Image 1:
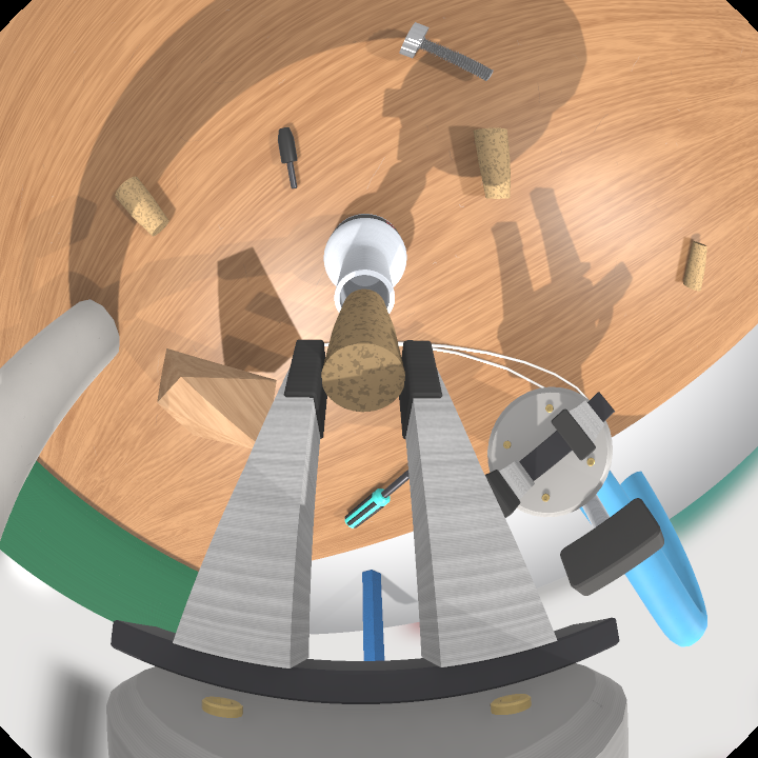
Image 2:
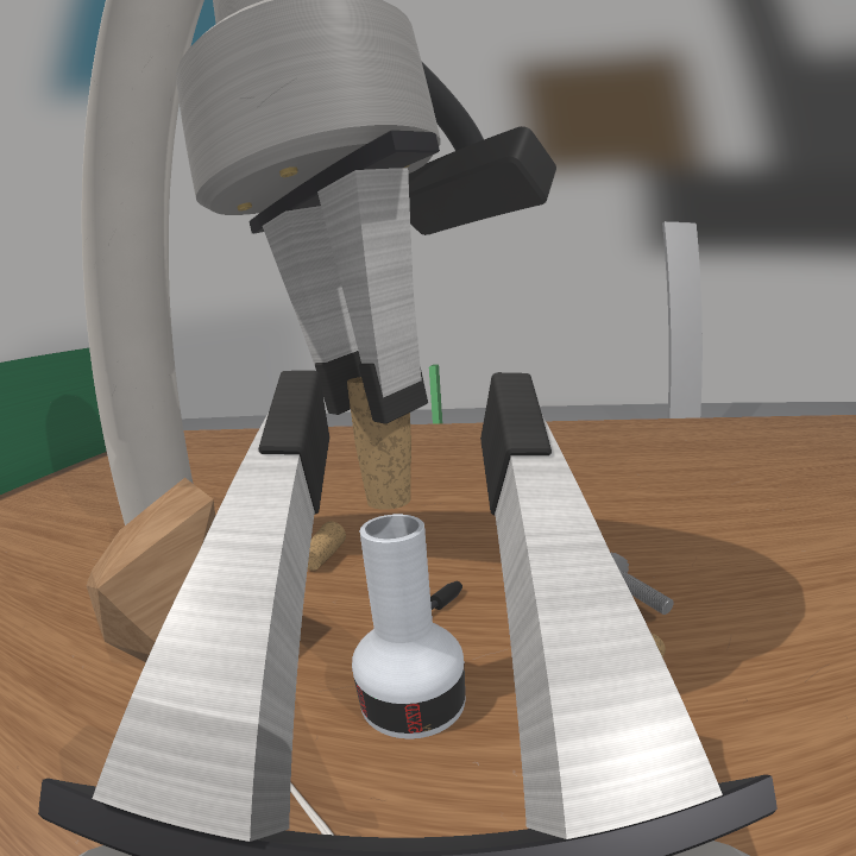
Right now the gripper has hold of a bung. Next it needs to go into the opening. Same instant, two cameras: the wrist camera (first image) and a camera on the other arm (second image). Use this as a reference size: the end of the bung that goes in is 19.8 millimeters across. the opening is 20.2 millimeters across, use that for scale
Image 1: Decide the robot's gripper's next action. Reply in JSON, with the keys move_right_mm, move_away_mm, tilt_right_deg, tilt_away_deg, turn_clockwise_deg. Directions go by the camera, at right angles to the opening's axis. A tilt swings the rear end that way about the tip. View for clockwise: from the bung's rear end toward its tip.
{"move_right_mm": 0.1, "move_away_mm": 0.0, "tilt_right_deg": 0, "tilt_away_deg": 0, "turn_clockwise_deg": 0}
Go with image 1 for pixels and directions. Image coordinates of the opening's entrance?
(364, 298)
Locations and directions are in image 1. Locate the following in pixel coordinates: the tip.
(364, 309)
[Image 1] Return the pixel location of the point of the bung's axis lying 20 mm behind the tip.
(363, 333)
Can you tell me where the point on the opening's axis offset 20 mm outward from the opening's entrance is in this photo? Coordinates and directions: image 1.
(364, 319)
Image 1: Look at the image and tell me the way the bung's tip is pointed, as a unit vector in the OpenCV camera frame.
[-0.04, -0.58, 0.81]
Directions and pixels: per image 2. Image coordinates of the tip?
(389, 500)
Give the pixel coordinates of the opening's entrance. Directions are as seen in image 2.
(391, 526)
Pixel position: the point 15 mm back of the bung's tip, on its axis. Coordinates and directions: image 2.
(385, 461)
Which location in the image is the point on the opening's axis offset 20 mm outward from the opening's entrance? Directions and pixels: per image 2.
(386, 476)
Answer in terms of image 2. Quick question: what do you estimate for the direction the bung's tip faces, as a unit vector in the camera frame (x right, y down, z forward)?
[0.07, 0.97, 0.22]
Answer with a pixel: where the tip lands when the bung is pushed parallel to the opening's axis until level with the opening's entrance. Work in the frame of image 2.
(391, 526)
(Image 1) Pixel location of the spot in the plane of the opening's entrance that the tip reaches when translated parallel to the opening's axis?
(364, 298)
